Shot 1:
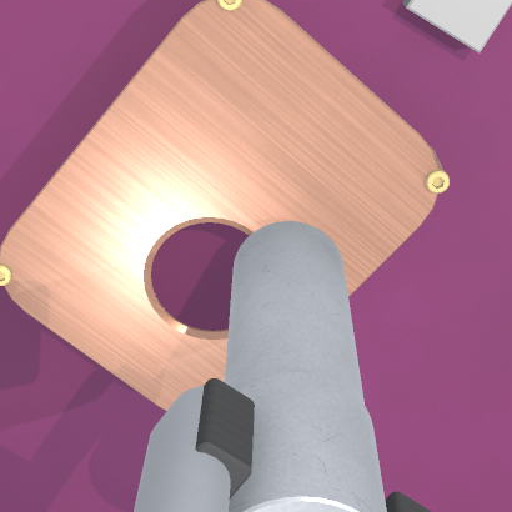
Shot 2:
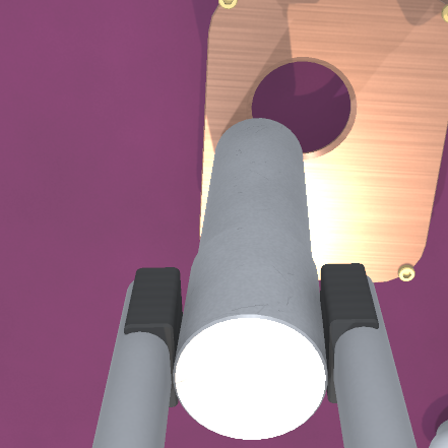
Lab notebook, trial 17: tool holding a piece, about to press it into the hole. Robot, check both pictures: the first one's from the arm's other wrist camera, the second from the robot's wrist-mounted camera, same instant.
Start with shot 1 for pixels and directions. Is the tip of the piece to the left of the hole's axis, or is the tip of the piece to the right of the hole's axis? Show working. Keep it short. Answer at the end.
Leading end at (288,268), hole at (211,280)
Gap along the axis ≈ 1.9 mm
Pushed straight in, it lands at (288,265)
Its miss has a component of 75.8 px to the right
Scale that way ≈ 3.78 px/mm
Offset = 75.8 / 3.78 = 20.1 mm
So: Right

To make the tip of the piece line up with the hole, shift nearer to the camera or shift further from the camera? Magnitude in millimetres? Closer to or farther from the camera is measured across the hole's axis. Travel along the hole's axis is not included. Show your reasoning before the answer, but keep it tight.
Shot 1: leading end at (288,268), hole at (211,280)
Shot 2: leading end at (258,156), hole at (301,109)
Let g be the gap along the axis, d the offset away from shot 1's camera, and s the offset to the right in shot 1
s ≈ 20.0 mm
In shot 1 it looks -6.3 mm out along the axis: 0.42 g + 0.9 d - 0.08 s = -6.3
In shot 2 it looks 12.5 mm out along the axis: 0.38 g - 0.86 d + 0.33 s = 12.5
Solving: g = 1.8 mm, d = -6.1 mm
So: 6.1 mm further

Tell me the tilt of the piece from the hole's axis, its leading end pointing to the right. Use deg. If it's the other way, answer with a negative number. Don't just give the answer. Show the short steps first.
Leading end at (288,268)
50 mm back along its center line: (292,370)
If it were straight, that would be at (289,362)
The difference has a component of 3.8 px to the right
At about 4.61 px/mm, that's 3.8 / 4.61 = 0.8 mm
Its back end leans asin(0.8 / 50) = 1° that way, so its leading end points to the left
So: -1

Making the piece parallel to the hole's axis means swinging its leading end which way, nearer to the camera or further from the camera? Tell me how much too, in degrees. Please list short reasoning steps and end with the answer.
Leading end at (288,268)
50 mm back along its center line: (292,370)
If it were straight, that would be at (289,362)
The difference has a component of 8.4 px further from the camera
At about 4.04 px/mm, that's 8.4 / 4.04 = 2.1 mm
Its back end leans asin(2.1 / 50) = 2° that way, so its leading end points nearer to the camera
So: 2 degrees further
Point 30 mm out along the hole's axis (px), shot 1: (202,332)
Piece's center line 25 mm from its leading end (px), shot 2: (257,190)
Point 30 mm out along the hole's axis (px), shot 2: (308,148)
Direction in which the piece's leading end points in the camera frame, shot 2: [0.02, -0.39, 0.92]
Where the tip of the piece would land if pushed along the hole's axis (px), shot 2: (258,154)

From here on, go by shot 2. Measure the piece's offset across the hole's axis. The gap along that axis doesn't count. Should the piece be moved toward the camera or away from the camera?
toward the camera

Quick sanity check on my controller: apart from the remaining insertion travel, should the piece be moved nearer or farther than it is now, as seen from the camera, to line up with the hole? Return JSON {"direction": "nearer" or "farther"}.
{"direction": "nearer"}
